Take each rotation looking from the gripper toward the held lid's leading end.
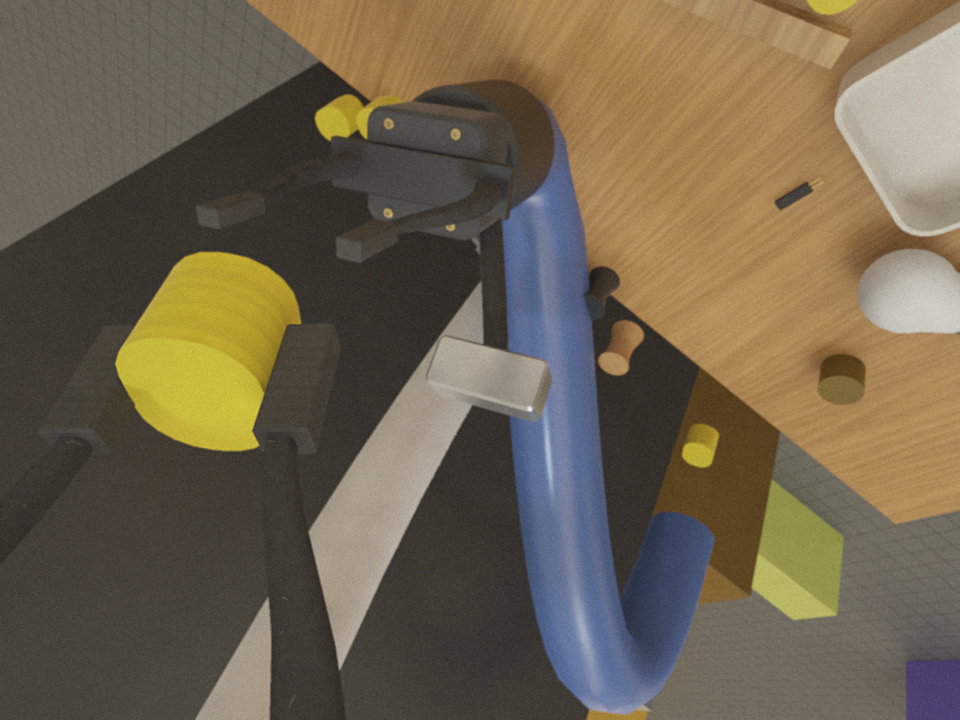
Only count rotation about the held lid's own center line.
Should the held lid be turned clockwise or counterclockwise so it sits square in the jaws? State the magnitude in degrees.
7.1° counterclockwise
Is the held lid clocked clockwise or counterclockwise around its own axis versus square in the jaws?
Clockwise
